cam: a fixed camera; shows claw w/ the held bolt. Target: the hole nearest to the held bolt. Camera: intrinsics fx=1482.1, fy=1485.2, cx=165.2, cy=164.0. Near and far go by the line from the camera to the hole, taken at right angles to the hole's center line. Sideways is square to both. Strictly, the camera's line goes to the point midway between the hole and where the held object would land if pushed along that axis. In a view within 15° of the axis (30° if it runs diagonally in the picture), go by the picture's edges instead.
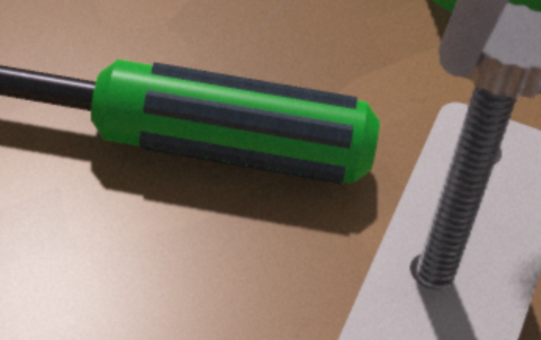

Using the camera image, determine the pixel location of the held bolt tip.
x=435, y=275

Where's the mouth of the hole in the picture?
x=432, y=270

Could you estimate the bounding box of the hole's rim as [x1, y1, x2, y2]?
[409, 252, 454, 289]

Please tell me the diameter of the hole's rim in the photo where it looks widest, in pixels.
46 px

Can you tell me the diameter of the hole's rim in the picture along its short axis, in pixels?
35 px

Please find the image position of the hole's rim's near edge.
x=426, y=287

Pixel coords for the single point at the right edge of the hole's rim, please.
x=454, y=278

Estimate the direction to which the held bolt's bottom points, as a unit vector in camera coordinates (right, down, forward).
[-0.11, 0.75, 0.65]

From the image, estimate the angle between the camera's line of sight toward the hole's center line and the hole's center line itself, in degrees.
39°

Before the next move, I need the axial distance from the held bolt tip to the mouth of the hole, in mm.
1 mm

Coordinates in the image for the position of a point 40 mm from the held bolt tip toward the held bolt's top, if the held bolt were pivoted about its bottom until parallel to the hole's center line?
x=496, y=89

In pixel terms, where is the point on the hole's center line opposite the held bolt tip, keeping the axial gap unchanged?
x=433, y=266

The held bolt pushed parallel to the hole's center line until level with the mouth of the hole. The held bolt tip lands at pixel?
x=433, y=279

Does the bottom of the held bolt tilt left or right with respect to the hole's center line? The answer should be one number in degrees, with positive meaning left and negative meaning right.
0

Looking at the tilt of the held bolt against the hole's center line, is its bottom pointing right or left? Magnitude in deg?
0°

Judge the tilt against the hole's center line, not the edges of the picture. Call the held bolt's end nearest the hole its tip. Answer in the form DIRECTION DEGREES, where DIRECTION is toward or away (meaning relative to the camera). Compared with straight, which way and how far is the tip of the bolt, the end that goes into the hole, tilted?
toward 8

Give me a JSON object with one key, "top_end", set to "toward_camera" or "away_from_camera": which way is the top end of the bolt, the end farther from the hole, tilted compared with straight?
{"top_end": "away_from_camera"}

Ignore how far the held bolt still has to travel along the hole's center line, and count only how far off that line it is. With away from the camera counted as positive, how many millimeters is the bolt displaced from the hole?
-2 mm

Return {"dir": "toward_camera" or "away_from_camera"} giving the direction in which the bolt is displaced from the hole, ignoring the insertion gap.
{"dir": "toward_camera"}
